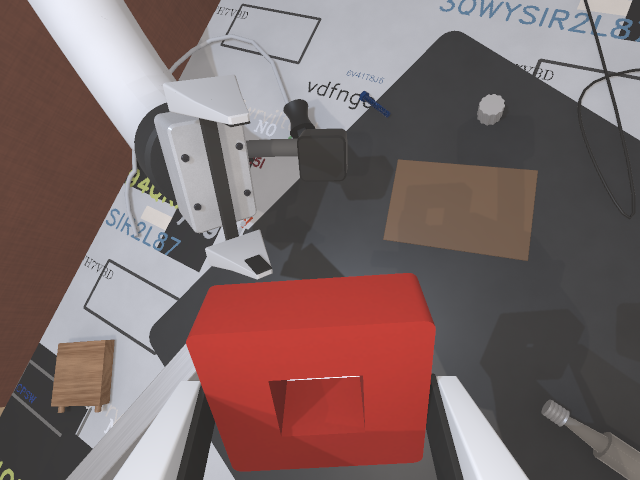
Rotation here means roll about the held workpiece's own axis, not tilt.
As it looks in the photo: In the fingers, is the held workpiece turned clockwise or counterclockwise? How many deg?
4.6° counterclockwise
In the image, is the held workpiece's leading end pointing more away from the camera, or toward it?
away
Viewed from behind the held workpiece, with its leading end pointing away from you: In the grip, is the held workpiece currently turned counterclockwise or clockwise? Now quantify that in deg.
4.6° counterclockwise
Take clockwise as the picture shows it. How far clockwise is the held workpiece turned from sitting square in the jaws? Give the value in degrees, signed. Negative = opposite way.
-4.6
